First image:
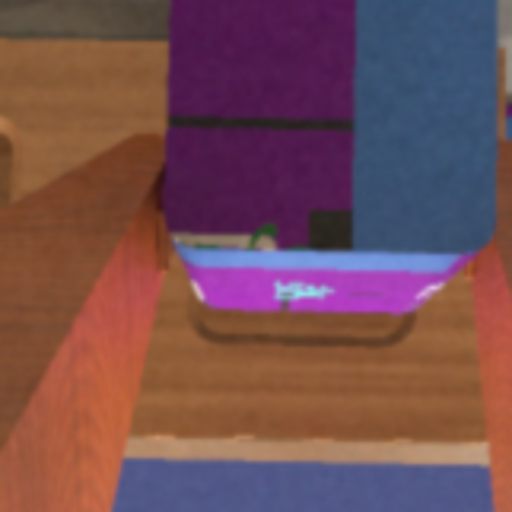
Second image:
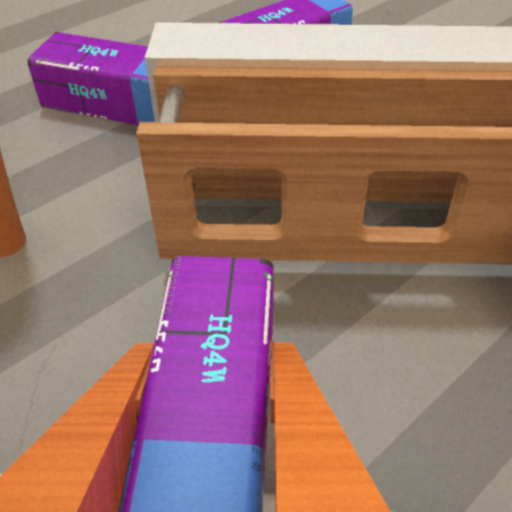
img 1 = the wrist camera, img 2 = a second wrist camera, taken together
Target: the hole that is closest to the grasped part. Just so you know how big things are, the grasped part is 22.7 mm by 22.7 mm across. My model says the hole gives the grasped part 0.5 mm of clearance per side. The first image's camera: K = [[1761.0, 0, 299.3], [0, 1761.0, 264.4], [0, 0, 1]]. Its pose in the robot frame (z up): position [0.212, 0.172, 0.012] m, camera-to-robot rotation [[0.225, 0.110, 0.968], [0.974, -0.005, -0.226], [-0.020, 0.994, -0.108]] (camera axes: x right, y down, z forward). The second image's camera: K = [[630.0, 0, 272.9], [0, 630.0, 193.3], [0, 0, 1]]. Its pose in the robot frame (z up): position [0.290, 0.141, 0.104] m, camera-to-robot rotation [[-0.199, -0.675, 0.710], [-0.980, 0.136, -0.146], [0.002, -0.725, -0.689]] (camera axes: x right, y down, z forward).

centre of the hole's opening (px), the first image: [303, 231]
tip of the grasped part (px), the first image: [312, 196]
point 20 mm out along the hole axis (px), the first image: [302, 206]
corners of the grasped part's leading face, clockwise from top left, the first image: [201, 80], [428, 86], [425, 313], [195, 308]
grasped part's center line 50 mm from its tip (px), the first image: [330, 98]
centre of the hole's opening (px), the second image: [236, 205]
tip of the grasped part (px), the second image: [224, 289]
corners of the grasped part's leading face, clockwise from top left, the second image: [170, 255], [273, 259], [273, 320], [180, 317]
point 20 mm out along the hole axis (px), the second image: [231, 264]
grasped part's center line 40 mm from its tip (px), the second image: [202, 460]
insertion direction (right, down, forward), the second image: [0.02, -0.69, 0.72]
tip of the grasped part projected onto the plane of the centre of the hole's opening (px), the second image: [232, 205]
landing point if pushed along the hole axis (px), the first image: [312, 231]
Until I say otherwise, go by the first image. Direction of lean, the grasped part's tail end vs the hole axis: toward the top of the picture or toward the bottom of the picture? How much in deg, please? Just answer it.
0 degrees
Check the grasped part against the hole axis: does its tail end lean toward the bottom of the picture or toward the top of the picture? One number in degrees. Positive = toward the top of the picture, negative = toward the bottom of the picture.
0
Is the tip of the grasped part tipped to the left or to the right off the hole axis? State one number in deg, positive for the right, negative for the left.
-1
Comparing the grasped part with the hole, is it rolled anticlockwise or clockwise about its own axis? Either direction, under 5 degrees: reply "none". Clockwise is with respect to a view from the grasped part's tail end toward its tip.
none
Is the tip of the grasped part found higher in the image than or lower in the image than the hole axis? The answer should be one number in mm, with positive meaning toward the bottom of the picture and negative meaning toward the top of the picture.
0.0
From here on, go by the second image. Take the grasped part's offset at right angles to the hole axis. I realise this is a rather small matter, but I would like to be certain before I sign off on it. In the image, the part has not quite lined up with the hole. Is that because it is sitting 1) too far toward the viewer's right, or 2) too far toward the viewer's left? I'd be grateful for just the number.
2
